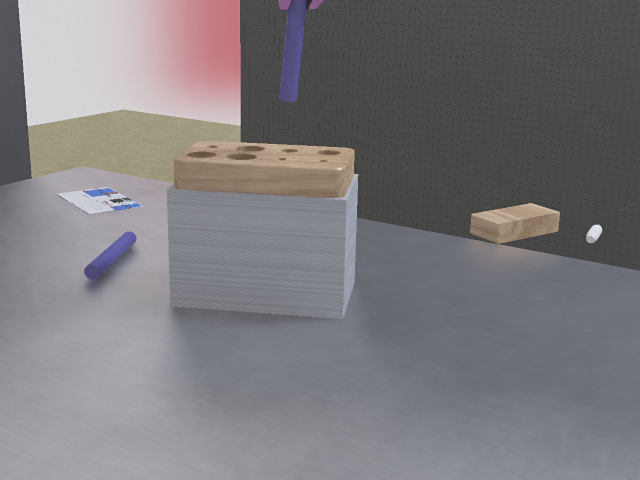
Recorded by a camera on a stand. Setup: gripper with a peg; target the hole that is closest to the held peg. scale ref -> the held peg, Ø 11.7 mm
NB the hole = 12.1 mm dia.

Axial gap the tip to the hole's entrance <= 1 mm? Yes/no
no
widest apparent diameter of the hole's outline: 17 px
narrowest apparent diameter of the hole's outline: 4 px
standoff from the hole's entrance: 36 mm

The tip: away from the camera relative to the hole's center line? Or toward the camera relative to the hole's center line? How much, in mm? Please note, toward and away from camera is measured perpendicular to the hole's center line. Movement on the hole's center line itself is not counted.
Can't tell exactly from this view: probably between 10 mm toward and 5 mm away. I'd look again from closer, or from another side.

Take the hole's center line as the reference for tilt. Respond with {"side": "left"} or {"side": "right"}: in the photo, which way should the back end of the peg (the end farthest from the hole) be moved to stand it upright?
{"side": "left"}

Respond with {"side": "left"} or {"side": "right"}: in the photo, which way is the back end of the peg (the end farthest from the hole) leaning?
{"side": "right"}
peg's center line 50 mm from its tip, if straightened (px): [288, 24]
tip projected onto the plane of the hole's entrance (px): [287, 151]
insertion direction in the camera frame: [-0.02, 0.95, 0.30]
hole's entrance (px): [289, 150]
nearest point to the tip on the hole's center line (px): [290, 98]
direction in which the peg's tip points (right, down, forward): [-0.11, 0.92, 0.37]
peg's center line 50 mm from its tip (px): [295, 25]
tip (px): [287, 99]
